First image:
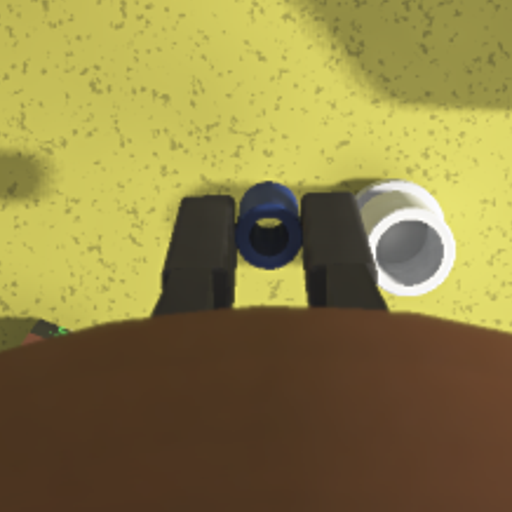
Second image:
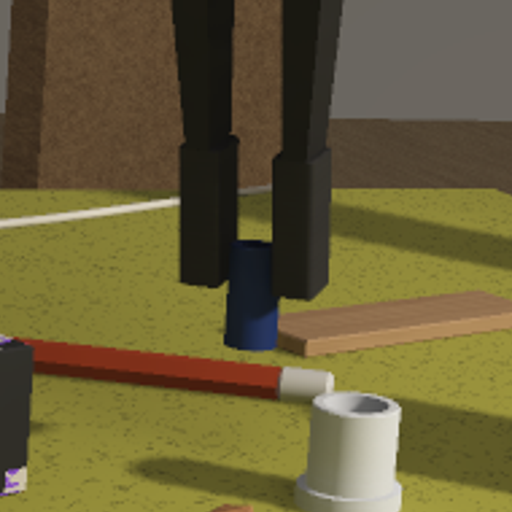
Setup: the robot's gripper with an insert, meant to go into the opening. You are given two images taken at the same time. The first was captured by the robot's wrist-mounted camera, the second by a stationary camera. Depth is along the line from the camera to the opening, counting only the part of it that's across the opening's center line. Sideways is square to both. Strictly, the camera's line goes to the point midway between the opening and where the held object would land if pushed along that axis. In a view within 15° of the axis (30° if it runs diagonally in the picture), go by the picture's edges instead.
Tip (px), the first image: [268, 210]
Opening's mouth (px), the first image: [409, 253]
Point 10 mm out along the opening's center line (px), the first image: [418, 266]
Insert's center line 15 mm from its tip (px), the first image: [268, 226]
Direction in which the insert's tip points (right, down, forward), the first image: [-0.03, -0.18, 0.98]
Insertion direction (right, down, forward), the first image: [-0.05, -0.20, 0.98]
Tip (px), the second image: [250, 345]
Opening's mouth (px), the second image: [356, 403]
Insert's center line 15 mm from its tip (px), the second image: [254, 280]
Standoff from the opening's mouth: 6.2 mm
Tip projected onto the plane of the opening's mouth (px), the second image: [247, 371]
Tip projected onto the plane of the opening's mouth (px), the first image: [268, 203]
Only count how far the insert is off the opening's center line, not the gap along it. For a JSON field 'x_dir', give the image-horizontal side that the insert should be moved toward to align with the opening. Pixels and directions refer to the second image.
right
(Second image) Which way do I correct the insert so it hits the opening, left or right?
right
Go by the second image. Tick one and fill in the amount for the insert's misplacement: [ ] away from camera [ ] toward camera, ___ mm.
Away from camera, 20.0 mm
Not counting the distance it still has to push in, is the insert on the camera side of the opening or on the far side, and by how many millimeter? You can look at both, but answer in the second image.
On the far side, 20.0 mm.
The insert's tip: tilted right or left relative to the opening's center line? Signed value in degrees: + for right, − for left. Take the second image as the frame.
1
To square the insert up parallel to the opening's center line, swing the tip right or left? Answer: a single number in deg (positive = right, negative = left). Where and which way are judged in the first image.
-1
